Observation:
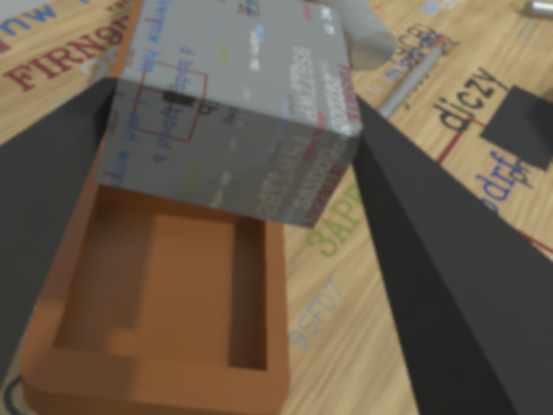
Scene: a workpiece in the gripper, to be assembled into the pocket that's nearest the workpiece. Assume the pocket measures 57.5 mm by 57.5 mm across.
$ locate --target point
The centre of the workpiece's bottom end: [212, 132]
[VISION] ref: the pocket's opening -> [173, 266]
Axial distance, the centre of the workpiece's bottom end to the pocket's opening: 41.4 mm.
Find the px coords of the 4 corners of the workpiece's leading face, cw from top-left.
[134, 53], [297, 95], [309, 229], [97, 181]
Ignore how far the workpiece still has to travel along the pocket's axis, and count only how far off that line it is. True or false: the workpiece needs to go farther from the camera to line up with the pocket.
False
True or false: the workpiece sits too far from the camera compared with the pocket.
True
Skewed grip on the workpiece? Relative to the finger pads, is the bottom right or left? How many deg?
Left, 13°
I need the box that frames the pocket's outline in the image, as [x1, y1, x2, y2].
[52, 184, 267, 371]
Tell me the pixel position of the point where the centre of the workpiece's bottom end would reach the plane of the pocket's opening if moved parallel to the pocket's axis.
[195, 225]
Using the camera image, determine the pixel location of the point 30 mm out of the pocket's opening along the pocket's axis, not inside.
[183, 200]
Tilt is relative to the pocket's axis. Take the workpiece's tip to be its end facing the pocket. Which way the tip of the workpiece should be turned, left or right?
It should be turned to the right.
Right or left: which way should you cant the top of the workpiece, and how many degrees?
Left, 8 degrees
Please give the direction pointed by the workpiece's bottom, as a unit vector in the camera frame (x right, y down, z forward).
[-0.28, 0.78, 0.56]
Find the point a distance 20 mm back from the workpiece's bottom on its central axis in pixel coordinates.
[232, 79]
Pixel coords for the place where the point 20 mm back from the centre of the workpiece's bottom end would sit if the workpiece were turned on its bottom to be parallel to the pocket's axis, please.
[222, 77]
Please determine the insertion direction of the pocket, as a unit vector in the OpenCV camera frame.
[-0.15, 0.80, 0.58]
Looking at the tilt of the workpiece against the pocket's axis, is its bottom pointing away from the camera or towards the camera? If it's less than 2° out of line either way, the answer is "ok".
ok
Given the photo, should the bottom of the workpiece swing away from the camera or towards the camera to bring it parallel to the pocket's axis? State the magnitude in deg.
Away, 1°
